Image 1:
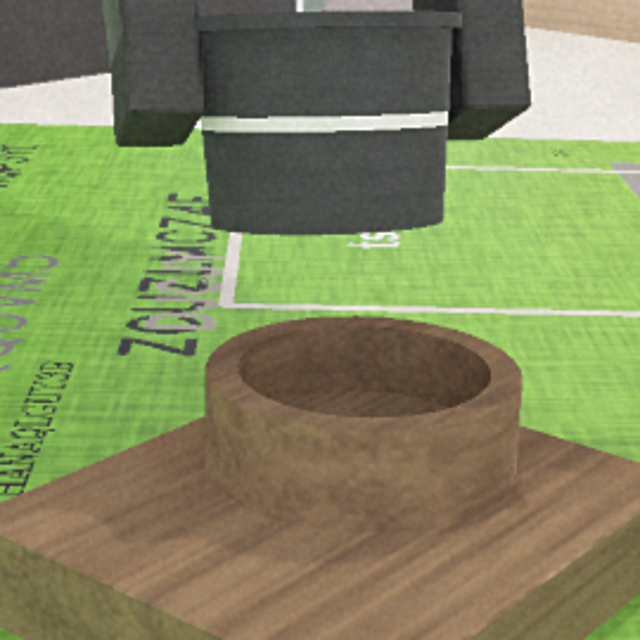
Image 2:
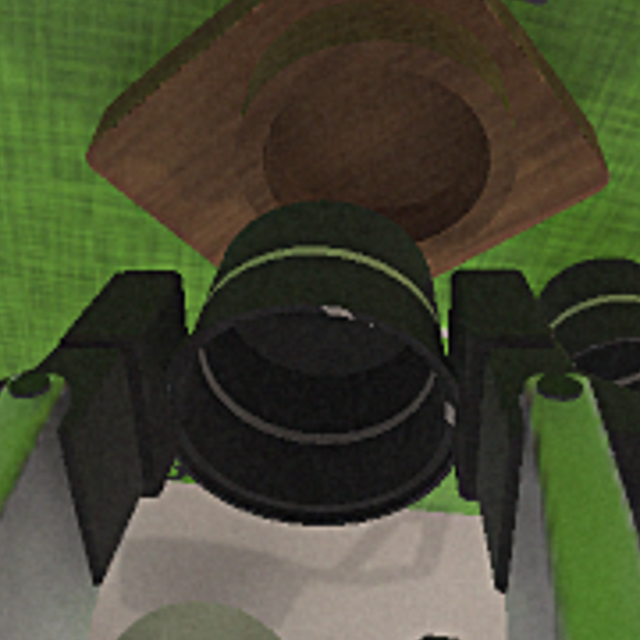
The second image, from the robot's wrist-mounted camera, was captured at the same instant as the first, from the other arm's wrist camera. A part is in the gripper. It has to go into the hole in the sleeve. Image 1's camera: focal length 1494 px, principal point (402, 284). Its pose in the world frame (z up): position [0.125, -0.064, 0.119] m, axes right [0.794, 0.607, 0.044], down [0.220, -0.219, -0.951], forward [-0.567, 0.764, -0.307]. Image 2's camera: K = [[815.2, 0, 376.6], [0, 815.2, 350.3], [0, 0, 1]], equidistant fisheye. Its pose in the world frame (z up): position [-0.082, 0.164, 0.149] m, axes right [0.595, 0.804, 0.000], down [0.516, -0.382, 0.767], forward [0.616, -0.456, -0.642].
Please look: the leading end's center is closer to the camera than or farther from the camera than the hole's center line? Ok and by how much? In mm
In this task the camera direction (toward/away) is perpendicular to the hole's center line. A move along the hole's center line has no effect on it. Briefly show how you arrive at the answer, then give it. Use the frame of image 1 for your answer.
Image 1: leading end at (327, 222), hole at (364, 367)
Image 2: leading end at (324, 294), hole at (376, 165)
Let g be the gap along the axis, d the offset away from image 1's camera, and s the offset to the right in image 1
s ≈ -6.5 mm
In image 1 it looks 21.5 mm out along the axis: 0.93 g + 0.36 d + 0.01 s = 21.5
In image 2 it looks 20.5 mm out along the axis: 0.6 g - 0.77 d + 0.2 s = 20.5
Solving: g = 26.2 mm, d = -7.9 mm
Answer: 7.9 mm closer
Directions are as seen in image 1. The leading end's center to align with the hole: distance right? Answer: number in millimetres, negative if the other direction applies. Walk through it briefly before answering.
Leading end at (327, 222), hole at (364, 367)
Gap along the axis ≈ 26.1 mm
Pushed straight in, it lands at (323, 384)
Its miss has a component of 41.1 px left
Scale that way ≈ 6.37 px/mm
Offset = 41.1 / 6.37 = 6.5 mm
Answer: 6.5
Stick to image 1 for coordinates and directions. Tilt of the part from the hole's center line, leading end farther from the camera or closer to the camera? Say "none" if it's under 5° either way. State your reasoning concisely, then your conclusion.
If it were straight, the part would be seen about 74° from end-on
It's seen about 84° from end-on
Its tail end leans 84 - 74 = 10° farther from the camera, so its leading end points closer to the camera
Answer: closer
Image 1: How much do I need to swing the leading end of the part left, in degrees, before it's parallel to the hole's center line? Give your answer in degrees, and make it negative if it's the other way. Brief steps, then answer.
Leading end at (327, 222)
30 mm back along its center line: (322, 18)
If it were straight, that would be at (333, 20)
The difference has a component of 12.1 px left
At about 6.92 px/mm, that's 12.1 / 6.92 = 1.7 mm
Its tail end leans asin(1.7 / 30) = 3° that way, so its leading end points right
Answer: 3
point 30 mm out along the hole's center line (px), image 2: (376, 286)
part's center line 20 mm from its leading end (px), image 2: (315, 378)
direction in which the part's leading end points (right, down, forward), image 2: [0.01, -0.64, 0.77]
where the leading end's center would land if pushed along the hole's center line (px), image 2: (331, 192)
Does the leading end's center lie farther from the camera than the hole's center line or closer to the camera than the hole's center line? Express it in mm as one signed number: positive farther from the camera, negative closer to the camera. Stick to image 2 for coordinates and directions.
6.3
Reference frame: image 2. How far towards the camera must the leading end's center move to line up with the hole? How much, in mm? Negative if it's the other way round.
6.3
